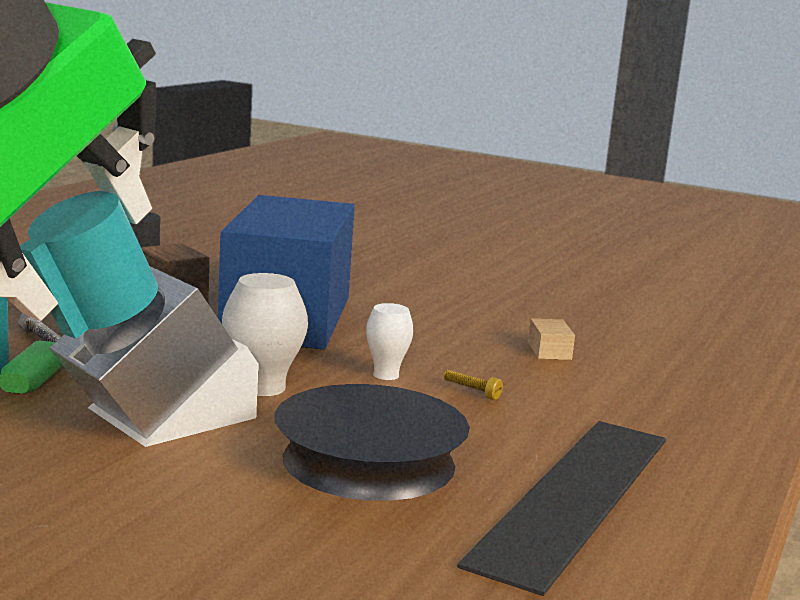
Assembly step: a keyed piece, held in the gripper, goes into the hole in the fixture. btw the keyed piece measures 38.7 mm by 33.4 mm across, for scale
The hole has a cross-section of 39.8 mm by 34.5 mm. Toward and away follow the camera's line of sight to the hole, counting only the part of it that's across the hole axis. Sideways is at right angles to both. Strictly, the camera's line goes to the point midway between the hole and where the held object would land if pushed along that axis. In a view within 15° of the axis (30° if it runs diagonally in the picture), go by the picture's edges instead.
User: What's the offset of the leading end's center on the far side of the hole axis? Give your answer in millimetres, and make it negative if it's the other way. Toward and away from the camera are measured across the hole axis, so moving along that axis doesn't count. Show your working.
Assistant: Leading end at [114, 301], hole at [122, 318]
Gap along the axis ≈ 11.8 mm
Pushed straight in, it lands at [131, 323]
Its miss has a component of 9.1 px to the near side
Scale that way ≈ 1.42 px/mm
Offset = 9.1 / 1.42 = 6.4 mm
So: -6.4
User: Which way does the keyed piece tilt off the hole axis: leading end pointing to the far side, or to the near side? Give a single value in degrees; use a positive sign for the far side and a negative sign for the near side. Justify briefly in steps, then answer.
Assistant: If it were straight, the keyed piece would be seen about 59° from end-on
It's seen about 62° from end-on
Its rear end leans 62 - 59 = 3° to the far side, so its leading end points to the near side
So: -3
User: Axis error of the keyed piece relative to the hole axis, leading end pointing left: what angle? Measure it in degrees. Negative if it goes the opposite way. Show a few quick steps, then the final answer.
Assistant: Leading end at [114, 301]
30 mm back along its center line: [82, 233]
If it were straight, that would be at [70, 242]
The difference has a component of 14.1 px right
At about 2.88 px/mm, that's 14.1 / 2.88 = 4.9 mm
Its rear end leans asin(4.9 / 30) = 9° that way, so its leading end points left
So: 9
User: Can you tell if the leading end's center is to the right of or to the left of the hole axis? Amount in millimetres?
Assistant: 1.6 mm right
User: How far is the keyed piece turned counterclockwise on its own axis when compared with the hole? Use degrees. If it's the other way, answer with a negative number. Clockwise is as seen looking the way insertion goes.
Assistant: 7
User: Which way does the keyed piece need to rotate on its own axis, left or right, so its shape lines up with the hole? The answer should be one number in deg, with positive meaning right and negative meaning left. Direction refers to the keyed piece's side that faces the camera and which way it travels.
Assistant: -7
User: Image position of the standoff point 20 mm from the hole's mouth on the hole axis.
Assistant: [94, 281]
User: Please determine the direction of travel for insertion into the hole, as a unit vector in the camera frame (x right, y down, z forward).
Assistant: [0.36, 0.70, 0.62]
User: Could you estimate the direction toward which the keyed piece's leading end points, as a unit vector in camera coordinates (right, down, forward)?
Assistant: [0.25, 0.80, 0.54]
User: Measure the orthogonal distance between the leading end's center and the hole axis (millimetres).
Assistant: 6.6
